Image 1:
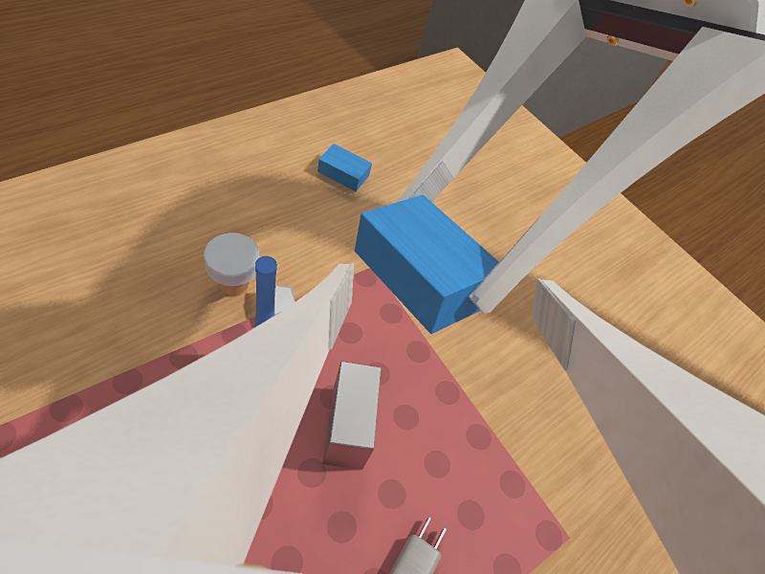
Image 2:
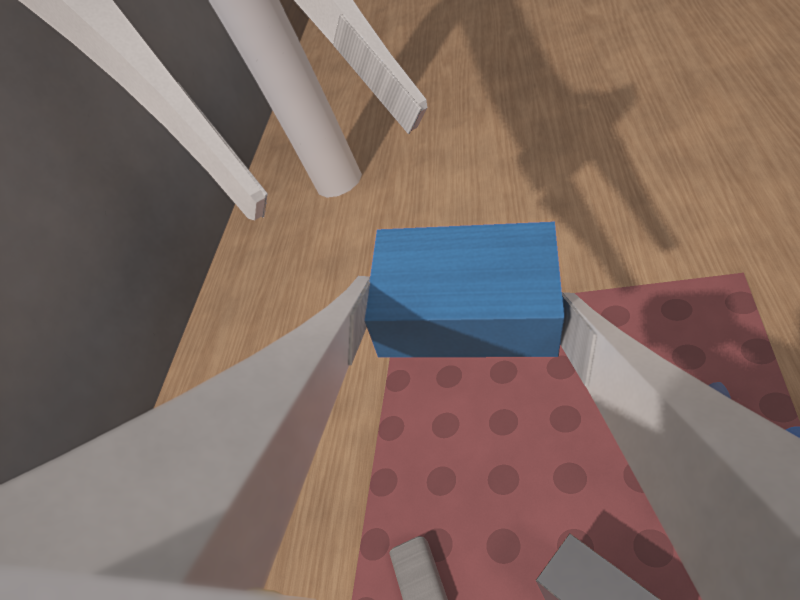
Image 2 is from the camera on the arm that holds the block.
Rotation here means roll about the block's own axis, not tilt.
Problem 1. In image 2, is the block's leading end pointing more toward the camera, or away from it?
away

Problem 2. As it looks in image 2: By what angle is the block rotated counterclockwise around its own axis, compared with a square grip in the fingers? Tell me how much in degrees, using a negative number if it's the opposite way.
9

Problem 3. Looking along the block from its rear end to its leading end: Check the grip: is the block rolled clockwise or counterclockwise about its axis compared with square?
counterclockwise

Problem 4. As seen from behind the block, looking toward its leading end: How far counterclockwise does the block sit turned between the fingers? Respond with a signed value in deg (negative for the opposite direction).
9

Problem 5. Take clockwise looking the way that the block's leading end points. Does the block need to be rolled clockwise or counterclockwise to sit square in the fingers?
clockwise
